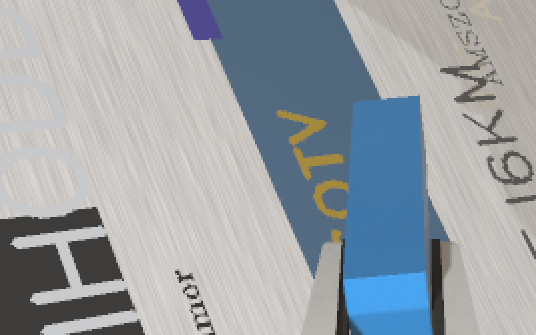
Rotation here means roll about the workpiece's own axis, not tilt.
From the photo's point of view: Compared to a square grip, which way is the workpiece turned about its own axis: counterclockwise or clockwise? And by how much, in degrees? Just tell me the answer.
counterclockwise, 6°
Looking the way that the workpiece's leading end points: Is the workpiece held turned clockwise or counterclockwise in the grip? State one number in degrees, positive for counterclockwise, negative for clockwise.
6
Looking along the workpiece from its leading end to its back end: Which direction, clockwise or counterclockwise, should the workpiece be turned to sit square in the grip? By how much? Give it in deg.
counterclockwise, 6°
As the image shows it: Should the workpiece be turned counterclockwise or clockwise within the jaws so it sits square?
clockwise
